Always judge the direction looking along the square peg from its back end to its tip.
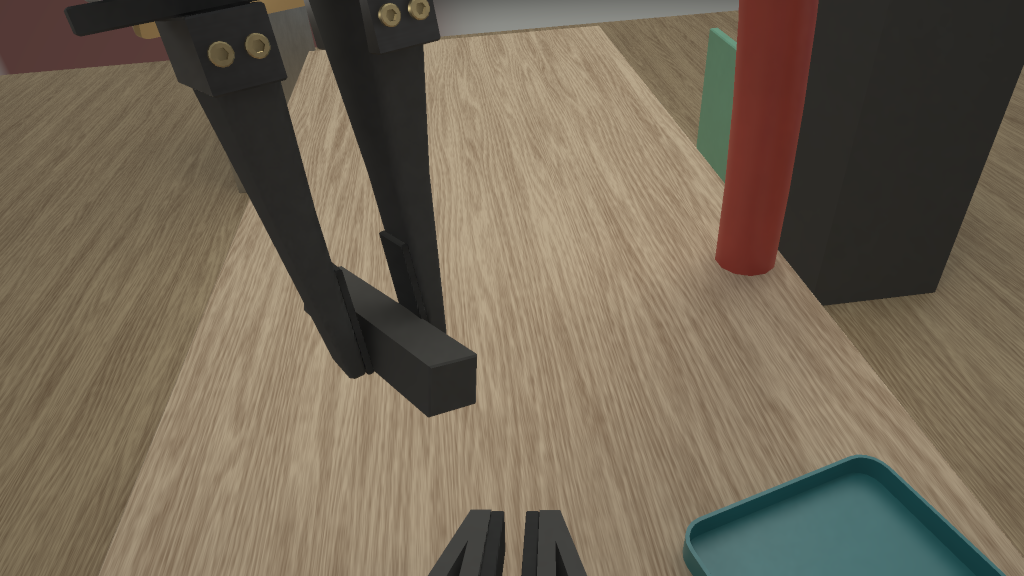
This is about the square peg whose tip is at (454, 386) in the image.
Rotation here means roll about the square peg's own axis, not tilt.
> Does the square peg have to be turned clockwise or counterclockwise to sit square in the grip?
Clockwise
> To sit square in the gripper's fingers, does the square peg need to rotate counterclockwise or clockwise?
Clockwise
